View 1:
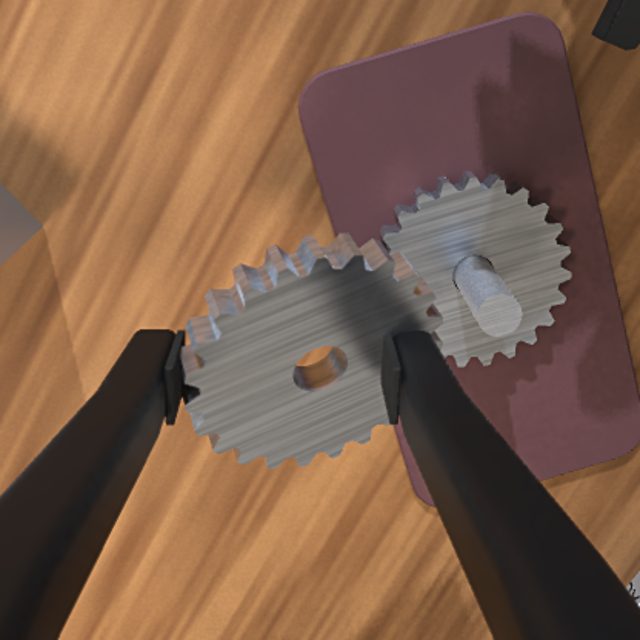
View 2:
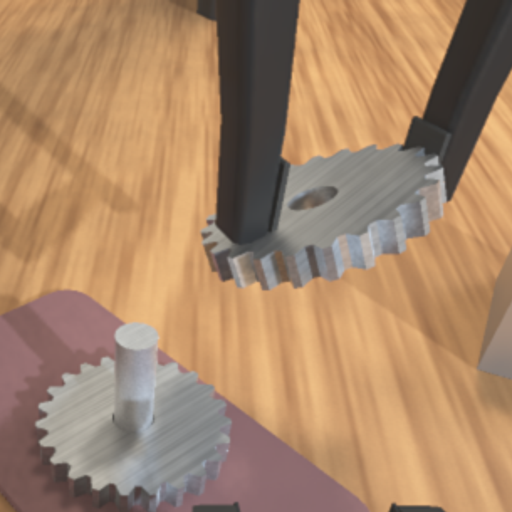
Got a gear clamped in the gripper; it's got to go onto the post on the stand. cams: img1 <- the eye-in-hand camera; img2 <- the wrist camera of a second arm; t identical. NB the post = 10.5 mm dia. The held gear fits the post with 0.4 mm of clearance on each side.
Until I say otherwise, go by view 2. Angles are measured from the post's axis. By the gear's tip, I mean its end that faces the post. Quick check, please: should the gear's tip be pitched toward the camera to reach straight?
No
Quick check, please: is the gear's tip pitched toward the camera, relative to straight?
Yes
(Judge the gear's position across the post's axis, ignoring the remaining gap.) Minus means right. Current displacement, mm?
-39 mm
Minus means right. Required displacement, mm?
39 mm
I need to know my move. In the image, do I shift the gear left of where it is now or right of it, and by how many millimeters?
Left of it, 39 mm
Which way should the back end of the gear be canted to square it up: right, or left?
It should be canted right.
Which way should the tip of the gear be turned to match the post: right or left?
Left
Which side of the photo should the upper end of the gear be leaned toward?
The right.
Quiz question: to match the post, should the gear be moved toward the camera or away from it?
Toward it
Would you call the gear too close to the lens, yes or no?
No
